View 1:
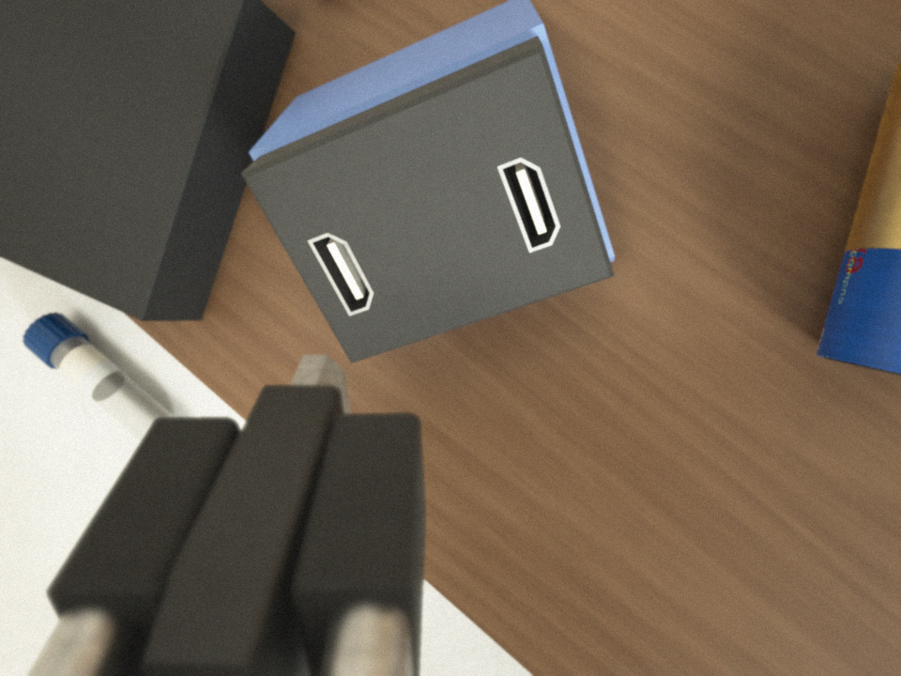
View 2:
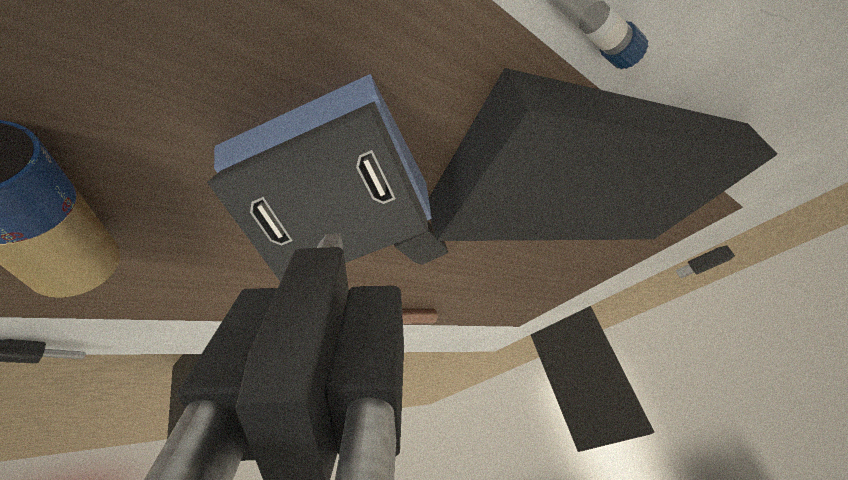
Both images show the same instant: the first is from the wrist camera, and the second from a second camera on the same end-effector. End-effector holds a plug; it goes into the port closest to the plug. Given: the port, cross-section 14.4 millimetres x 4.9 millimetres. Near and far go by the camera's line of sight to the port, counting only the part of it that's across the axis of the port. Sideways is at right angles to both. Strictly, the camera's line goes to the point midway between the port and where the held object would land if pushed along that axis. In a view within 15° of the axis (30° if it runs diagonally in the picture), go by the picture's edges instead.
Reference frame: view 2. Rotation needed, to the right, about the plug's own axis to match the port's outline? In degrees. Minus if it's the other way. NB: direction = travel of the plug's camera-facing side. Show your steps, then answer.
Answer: Across its tip, its midline runs from [322, 265] to [345, 264]
Matched to the port, that would run from [323, 269] to [344, 261]
So it's rolled about 21° to the right
Answer: -21
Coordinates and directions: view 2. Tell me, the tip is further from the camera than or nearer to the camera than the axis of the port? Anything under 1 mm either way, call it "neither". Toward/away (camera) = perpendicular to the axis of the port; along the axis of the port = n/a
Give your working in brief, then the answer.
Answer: View 2: tip at [333, 265], port at [374, 179]
View 1: tip at [331, 403], port at [344, 273]
Let g be the gap along the axis, d the offset away from view 2's camera, and s the offset to the right in view 2
s ≈ -5.2 mm
In view 2 it looks 17.5 mm out along the axis: 0.35 g + 0.93 d + 0.06 s = 17.5
In view 1 it looks 14.7 mm out along the axis: 0.47 g - 0.87 d + 0.16 s = 14.7
Solving: g = 40.4 mm, d = 4.0 mm
Answer: further
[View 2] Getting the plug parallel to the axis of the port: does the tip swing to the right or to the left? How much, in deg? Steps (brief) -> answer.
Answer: Tip at [333, 265]
30 mm back along its center line: [300, 394]
If it were straight, that would be at [300, 394]
The difference has a component of 0.0 px to the right
At about 8.11 px/mm, that's 0.0 / 8.11 = 0.0 mm
Its back end leans asin(0.0 / 30) = 0° that way
Answer: 0 degrees
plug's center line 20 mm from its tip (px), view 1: [287, 534]
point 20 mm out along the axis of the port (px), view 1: [319, 333]
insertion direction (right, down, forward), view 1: [0.05, -0.52, 0.85]
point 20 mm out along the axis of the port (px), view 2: [370, 209]
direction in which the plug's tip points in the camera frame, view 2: [-0.05, -0.49, 0.87]
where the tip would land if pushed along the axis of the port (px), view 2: [353, 188]
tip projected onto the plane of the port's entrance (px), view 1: [378, 261]
